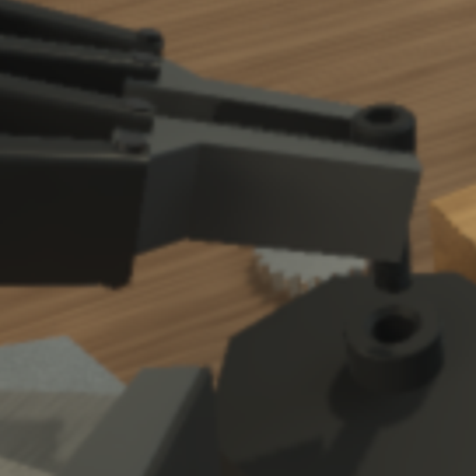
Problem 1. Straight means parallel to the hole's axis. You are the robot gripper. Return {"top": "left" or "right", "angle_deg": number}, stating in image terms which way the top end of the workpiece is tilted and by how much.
{"top": "right", "angle_deg": 2.6}

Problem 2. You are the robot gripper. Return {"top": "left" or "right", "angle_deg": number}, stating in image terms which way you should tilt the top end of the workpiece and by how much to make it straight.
{"top": "left", "angle_deg": 2.6}

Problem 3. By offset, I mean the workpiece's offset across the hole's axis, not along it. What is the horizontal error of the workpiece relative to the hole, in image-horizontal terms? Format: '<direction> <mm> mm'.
right 1.3 mm

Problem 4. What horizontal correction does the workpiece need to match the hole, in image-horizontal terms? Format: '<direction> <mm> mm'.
left 1.3 mm

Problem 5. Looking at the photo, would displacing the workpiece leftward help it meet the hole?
Yes
